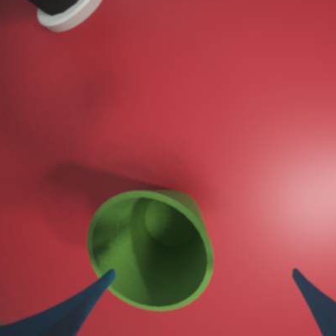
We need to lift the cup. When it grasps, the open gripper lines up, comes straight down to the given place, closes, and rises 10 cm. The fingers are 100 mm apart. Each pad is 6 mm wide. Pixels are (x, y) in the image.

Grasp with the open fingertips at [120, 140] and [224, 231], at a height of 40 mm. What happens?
It slips out as the fingers close.
